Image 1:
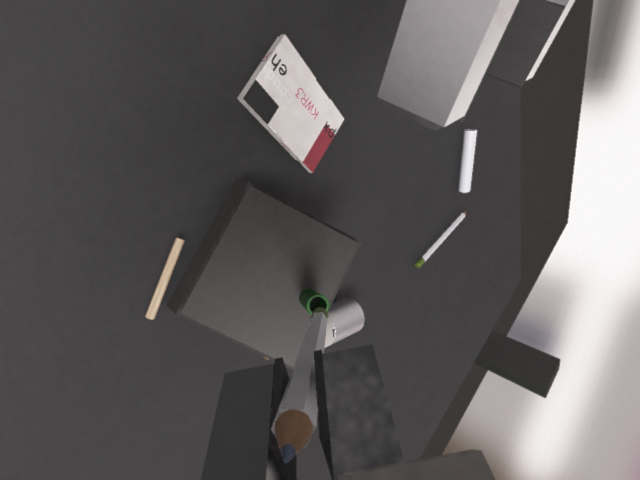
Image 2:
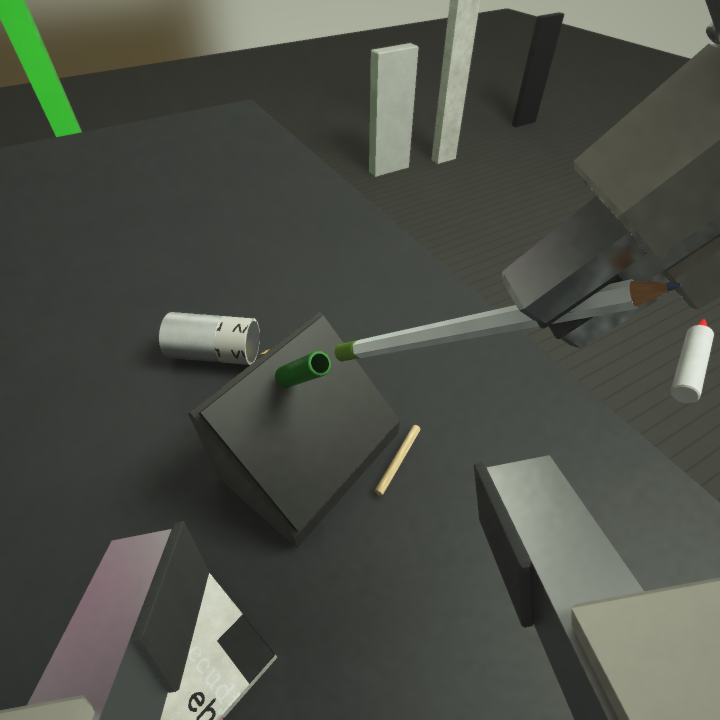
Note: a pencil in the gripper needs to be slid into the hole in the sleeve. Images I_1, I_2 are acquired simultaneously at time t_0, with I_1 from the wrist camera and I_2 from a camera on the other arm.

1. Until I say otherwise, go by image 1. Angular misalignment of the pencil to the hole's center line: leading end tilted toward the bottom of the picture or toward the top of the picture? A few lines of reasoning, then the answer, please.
Leading end at (320, 315)
50 mm back along its center line: (314, 339)
If it were straight, that would be at (342, 335)
The difference has a component of 3.9 px toward the bottom of the picture
At about 2.97 px/mm, that's 3.9 / 2.97 = 1.3 mm
Its tail end leans asin(1.3 / 50) = 1° that way, so its leading end points toward the top of the picture
Final answer: Up
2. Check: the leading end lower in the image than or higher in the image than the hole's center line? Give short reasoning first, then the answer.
Leading end at (320, 315), hole at (318, 305)
Gap along the axis ≈ 14.6 mm
Pushed straight in, it lands at (315, 311)
Its miss has a component of 5.4 px toward the bottom of the picture
Scale that way ≈ 1.96 px/mm
Offset = 5.4 / 1.96 = 2.8 mm
Final answer: Lower
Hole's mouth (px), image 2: (320, 363)
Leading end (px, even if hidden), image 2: (339, 353)
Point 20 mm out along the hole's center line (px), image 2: (341, 354)
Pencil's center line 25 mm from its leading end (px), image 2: (380, 344)
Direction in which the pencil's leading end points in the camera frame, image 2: [-0.66, 0.13, 0.74]
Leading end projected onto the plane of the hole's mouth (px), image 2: (324, 359)
